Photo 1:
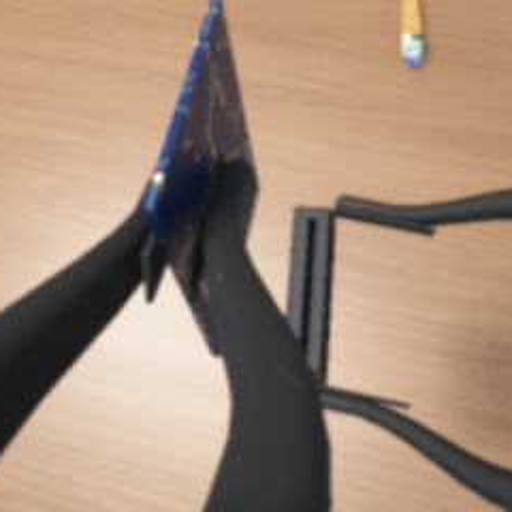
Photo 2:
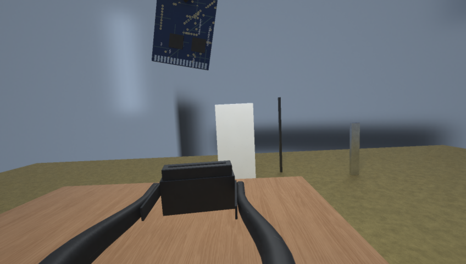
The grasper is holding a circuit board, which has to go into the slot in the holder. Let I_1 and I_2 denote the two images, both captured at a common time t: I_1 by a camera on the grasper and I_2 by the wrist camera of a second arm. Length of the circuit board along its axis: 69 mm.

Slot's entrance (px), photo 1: [308, 284]
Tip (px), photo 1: [237, 268]
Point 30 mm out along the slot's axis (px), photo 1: [303, 264]
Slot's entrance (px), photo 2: [197, 164]
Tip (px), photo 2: [180, 65]
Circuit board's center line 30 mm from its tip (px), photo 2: [185, 16]
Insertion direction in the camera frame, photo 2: [0.02, 0.98, 0.21]
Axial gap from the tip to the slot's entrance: 63.5 mm
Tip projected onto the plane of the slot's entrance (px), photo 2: [187, 159]
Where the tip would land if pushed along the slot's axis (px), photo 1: [263, 310]

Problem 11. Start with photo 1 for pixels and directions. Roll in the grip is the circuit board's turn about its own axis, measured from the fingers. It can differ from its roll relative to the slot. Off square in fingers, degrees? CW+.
+9°

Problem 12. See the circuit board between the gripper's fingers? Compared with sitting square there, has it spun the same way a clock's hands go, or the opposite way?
It has spun the same way as a clock's hands, by 9°.

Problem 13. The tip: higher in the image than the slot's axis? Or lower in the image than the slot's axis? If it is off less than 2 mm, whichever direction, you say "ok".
Lower

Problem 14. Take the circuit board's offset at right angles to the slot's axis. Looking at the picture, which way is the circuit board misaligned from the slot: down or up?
Down

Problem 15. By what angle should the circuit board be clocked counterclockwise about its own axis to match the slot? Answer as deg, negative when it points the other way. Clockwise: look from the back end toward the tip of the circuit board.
6

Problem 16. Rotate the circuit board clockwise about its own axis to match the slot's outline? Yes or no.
No

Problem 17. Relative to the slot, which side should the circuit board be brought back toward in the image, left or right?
Right

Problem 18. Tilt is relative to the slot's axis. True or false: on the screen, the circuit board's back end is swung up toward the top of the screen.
True

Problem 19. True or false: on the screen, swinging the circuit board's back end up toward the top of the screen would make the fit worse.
True
